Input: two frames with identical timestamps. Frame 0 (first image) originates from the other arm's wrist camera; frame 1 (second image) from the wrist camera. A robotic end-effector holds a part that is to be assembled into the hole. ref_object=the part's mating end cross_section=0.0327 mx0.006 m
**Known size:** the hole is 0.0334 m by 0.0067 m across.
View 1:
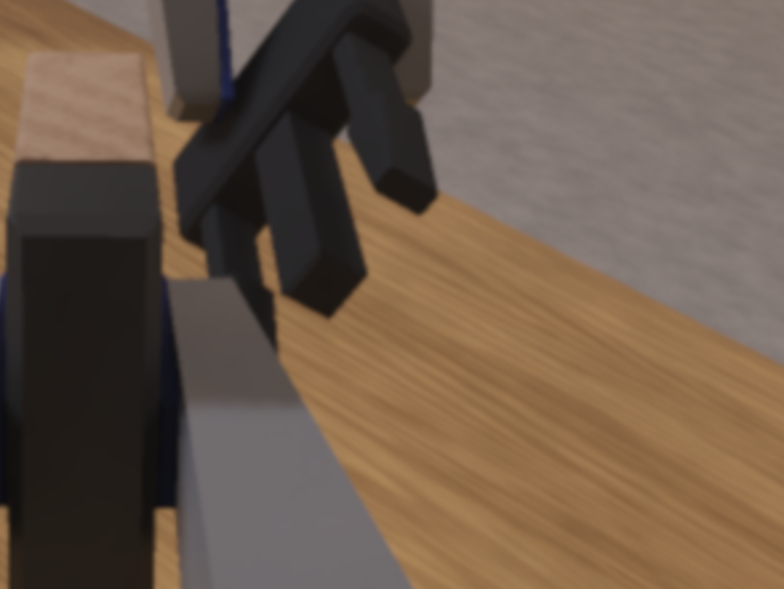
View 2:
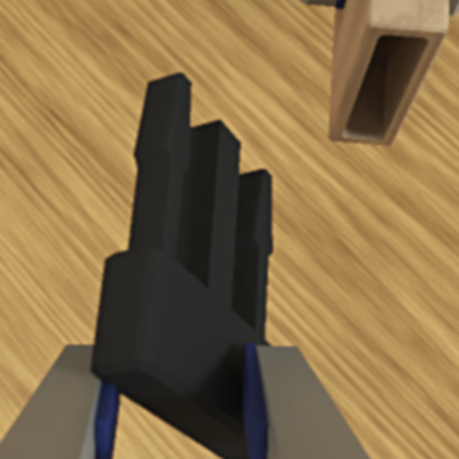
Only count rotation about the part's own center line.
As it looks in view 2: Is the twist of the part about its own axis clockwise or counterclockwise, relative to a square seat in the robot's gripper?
Counterclockwise

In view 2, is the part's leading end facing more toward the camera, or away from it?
Away
